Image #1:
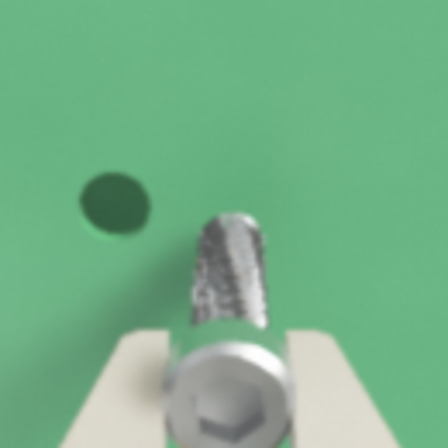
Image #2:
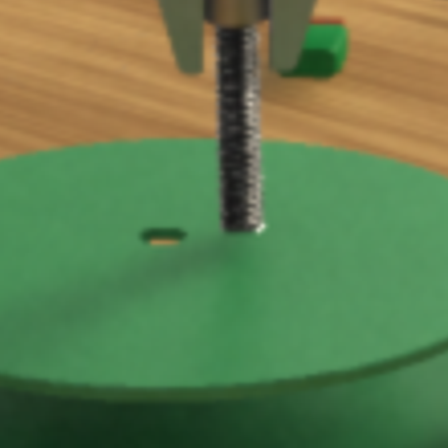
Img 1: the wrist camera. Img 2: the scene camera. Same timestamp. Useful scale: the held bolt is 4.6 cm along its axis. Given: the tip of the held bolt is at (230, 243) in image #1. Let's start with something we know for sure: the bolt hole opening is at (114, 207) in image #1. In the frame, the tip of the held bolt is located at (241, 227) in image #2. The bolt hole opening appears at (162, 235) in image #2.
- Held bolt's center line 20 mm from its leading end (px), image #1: (229, 306)
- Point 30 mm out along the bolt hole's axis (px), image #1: (95, 300)
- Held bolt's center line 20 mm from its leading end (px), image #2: (238, 119)
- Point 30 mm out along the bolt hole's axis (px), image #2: (158, 74)
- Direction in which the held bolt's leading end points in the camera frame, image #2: [0.03, 0.94, 0.33]
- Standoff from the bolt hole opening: 2.3 mm
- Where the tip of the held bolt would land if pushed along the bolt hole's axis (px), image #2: (241, 240)
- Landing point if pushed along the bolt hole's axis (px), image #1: (230, 237)
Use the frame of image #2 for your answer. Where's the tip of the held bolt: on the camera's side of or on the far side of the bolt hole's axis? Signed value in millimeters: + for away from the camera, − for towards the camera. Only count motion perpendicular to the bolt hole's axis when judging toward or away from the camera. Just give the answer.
-3.1
